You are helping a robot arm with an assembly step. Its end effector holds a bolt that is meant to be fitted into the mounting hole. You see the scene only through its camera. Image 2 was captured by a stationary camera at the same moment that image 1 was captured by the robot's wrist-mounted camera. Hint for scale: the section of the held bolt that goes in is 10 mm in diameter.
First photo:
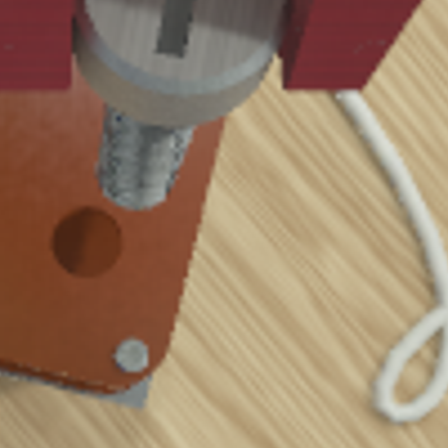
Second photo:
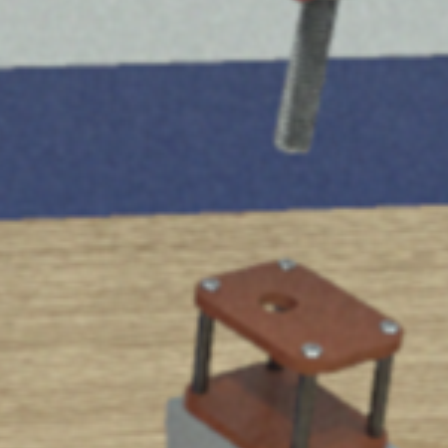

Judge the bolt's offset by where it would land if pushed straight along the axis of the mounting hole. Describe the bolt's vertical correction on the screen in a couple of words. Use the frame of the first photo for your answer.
Move it down
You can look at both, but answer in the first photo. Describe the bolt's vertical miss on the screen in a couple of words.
Too far up
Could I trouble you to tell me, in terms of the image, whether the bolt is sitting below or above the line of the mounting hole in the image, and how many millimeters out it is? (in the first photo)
Above, 2 mm
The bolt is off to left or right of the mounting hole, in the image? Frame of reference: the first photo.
Right
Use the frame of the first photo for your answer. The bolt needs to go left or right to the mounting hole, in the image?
Left
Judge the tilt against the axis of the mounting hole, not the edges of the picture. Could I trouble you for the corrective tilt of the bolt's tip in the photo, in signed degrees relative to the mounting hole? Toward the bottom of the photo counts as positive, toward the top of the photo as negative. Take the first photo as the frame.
-5°
